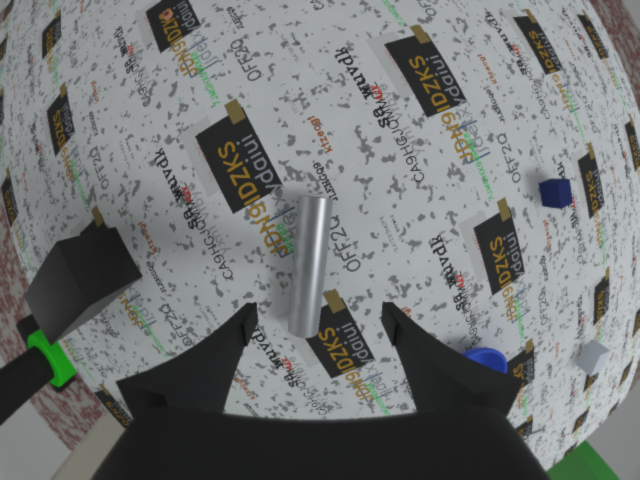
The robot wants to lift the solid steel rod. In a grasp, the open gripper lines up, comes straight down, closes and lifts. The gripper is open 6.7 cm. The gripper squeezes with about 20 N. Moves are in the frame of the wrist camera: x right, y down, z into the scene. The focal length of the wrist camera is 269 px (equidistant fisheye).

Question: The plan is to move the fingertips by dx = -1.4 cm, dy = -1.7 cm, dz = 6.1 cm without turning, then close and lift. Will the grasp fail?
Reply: No.

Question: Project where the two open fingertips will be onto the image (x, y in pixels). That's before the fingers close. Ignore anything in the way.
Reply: (257, 268) and (345, 268)

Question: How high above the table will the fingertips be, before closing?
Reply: 0.7 cm

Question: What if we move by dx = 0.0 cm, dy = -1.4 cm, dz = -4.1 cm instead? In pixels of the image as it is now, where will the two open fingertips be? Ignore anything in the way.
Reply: (232, 303) and (406, 302)

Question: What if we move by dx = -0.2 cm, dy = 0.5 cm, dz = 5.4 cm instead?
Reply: (271, 299) and (362, 298)

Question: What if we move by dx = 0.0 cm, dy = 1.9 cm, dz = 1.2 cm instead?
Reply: (263, 336) and (375, 335)

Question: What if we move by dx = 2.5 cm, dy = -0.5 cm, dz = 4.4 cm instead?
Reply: (306, 288) and (401, 287)
